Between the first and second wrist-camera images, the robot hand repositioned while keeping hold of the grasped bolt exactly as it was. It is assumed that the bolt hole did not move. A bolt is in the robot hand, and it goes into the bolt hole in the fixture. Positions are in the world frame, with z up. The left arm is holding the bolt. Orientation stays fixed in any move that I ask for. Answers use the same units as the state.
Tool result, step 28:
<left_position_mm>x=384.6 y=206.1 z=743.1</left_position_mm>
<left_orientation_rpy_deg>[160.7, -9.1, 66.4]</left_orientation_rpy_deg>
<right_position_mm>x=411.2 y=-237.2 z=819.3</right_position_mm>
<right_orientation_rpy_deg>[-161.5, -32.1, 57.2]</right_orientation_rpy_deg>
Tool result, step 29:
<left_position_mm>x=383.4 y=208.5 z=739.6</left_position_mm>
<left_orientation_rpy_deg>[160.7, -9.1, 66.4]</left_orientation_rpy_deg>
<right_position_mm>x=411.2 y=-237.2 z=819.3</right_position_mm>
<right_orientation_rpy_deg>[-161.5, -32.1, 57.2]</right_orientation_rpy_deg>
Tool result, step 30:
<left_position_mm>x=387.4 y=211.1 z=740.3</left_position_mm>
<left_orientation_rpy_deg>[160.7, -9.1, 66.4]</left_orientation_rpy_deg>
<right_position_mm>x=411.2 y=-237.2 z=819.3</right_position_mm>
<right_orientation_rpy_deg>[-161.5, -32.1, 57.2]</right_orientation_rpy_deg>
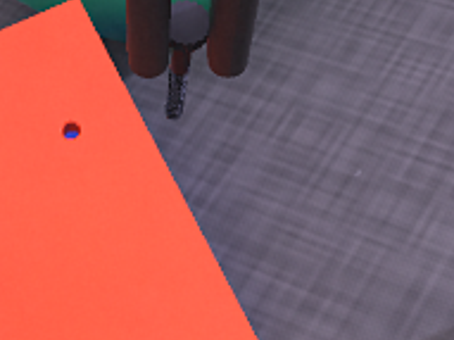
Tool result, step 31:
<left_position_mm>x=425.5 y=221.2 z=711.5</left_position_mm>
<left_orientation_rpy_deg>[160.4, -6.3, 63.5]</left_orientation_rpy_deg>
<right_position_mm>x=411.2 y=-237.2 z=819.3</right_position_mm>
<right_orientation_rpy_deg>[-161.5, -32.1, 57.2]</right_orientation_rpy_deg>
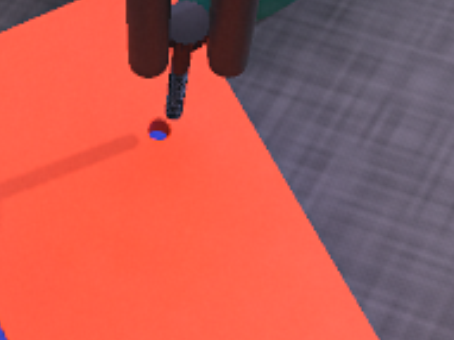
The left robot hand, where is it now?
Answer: x=425.5 y=221.2 z=711.5

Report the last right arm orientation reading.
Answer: [-161.5, -32.1, 57.2]

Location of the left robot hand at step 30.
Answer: x=387.4 y=211.1 z=740.3

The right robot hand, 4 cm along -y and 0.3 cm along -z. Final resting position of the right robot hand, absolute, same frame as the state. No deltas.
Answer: x=411.2 y=-277.2 z=816.3
